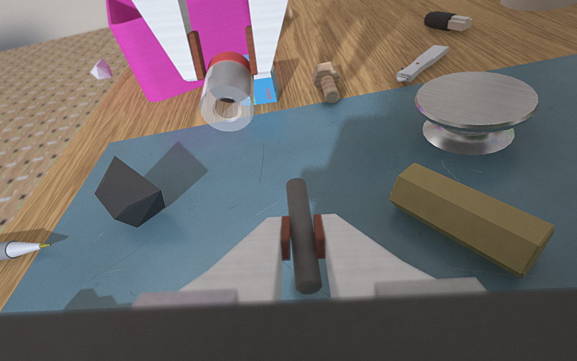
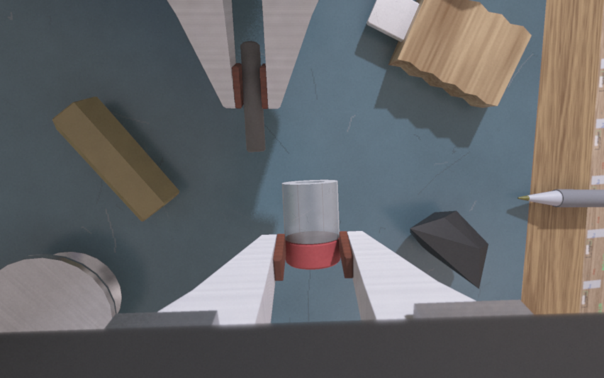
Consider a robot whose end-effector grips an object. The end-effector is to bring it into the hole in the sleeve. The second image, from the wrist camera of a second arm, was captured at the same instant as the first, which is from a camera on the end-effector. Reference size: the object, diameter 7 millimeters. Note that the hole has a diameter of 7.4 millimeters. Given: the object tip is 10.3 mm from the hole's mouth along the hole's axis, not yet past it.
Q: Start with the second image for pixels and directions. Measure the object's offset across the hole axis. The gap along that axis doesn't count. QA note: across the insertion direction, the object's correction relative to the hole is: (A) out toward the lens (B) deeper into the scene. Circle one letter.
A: A

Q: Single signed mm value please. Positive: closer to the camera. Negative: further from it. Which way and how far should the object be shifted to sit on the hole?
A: 26

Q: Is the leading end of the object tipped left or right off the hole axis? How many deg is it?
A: 0.0°
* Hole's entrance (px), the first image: x=227, y=109
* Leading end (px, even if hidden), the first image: x=295, y=183
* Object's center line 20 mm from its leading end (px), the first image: x=301, y=231
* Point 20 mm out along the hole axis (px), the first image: x=222, y=151
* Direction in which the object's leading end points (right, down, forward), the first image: [-0.08, -0.71, 0.70]
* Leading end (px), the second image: x=256, y=151
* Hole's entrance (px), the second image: x=309, y=182
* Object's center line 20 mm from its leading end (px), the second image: x=253, y=96
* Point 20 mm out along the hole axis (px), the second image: x=306, y=113
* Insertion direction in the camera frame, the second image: [0.04, 1.00, 0.09]
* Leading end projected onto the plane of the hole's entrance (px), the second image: x=257, y=179
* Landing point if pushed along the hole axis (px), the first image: x=293, y=163

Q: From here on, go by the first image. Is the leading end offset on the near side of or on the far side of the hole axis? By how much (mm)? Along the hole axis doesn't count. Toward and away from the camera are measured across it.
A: 23 mm to the far side

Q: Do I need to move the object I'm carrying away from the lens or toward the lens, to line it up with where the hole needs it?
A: I need to move it toward the lens.
